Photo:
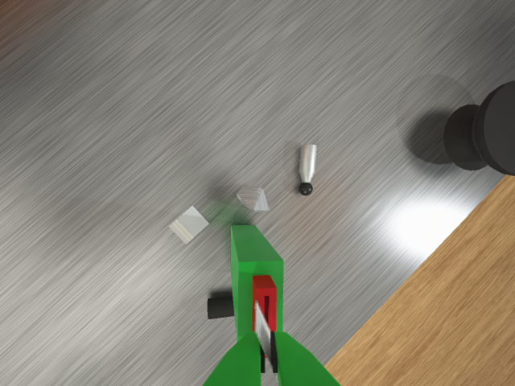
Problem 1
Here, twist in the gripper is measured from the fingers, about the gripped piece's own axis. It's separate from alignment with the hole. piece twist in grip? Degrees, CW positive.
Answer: -25.4°

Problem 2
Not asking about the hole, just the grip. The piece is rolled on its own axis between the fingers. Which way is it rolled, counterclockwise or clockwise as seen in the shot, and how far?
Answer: Counterclockwise, 25.4°

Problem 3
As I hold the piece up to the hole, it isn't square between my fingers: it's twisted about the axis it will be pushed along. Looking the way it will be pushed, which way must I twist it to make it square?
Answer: Clockwise

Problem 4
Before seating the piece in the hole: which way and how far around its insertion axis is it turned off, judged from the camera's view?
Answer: counterclockwise 25.4°

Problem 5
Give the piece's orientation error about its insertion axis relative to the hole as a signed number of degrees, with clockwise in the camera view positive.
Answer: -25.4°

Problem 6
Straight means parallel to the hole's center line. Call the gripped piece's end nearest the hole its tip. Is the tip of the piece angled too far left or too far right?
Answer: Too far right

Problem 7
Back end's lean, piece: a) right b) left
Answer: b

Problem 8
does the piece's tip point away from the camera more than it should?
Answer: yes
